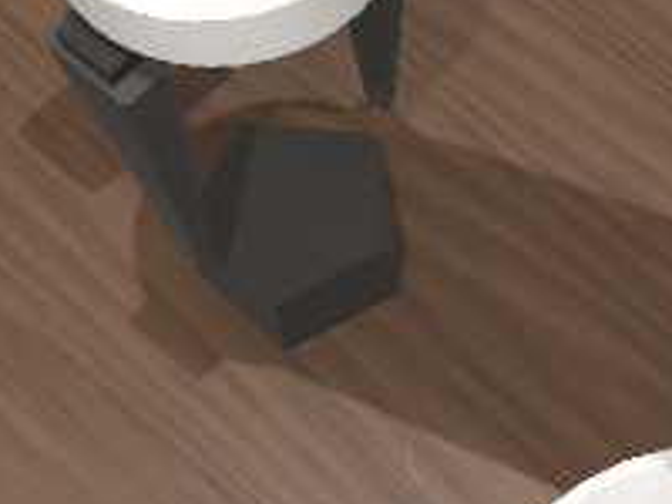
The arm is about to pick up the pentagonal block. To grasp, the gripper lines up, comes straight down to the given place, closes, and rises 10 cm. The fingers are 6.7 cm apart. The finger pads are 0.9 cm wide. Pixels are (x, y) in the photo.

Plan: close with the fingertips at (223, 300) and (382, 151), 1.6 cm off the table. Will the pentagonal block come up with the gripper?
Yes.
